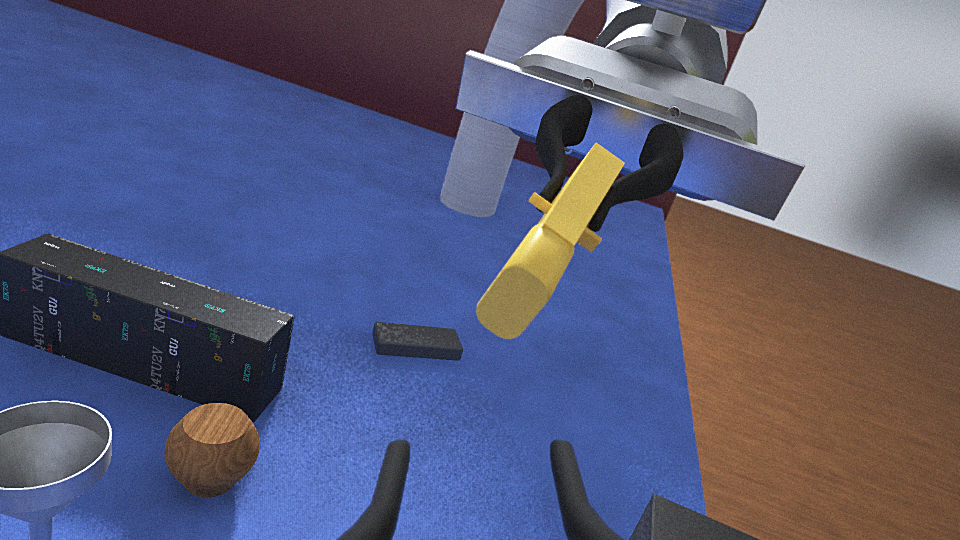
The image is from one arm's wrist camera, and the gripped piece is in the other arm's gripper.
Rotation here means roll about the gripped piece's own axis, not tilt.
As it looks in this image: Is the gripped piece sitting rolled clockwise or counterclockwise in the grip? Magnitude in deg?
clockwise, 17°

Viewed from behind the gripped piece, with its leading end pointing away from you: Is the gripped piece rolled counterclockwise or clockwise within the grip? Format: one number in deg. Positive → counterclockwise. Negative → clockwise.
17

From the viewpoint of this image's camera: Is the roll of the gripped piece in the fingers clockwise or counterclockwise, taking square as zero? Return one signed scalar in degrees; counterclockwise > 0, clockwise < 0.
-17

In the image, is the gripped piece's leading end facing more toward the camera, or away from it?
toward
